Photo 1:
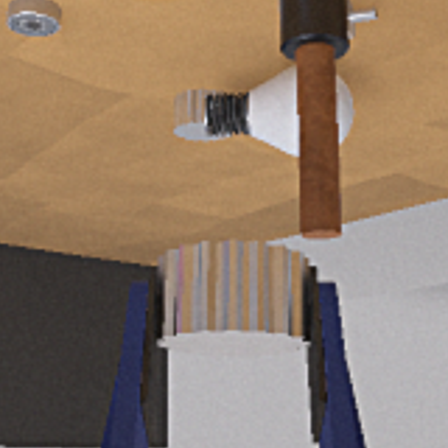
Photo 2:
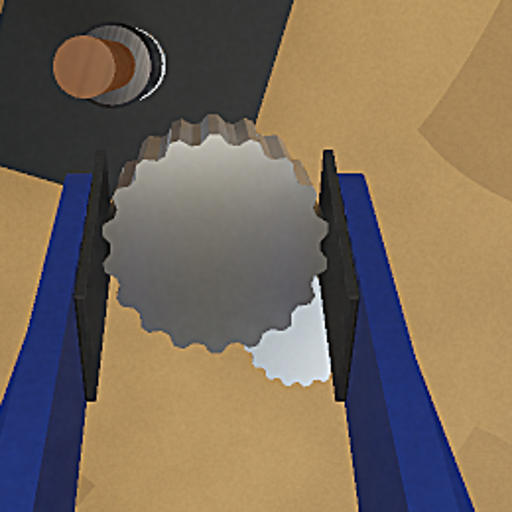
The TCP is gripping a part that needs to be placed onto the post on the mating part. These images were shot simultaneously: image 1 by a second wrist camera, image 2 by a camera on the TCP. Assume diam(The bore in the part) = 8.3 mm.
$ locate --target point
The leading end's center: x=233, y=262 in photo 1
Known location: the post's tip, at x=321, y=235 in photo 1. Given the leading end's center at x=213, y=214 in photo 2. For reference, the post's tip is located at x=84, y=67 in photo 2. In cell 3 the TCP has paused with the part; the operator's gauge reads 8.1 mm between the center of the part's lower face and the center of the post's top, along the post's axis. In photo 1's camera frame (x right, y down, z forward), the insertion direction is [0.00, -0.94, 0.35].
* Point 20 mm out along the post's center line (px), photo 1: x=323, y=340
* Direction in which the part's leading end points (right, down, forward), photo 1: [0.01, -0.90, 0.44]
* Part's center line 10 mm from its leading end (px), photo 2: x=214, y=237
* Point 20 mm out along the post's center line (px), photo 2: x=62, y=68
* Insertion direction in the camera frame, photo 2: [0.00, -0.18, 0.98]
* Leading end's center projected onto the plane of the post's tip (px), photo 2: x=212, y=205
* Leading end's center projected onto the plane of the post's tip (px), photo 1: x=233, y=214
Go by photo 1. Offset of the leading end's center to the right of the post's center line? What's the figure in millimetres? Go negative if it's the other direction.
-15.5
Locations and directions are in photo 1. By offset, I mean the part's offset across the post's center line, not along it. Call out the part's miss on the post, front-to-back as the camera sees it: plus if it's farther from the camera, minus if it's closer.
-18.8 mm
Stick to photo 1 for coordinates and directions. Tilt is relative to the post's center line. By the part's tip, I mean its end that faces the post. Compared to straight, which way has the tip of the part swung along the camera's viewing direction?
Away from the camera
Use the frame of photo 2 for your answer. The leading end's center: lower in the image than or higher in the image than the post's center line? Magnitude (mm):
17.9 mm lower
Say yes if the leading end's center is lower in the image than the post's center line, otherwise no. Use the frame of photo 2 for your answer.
Yes
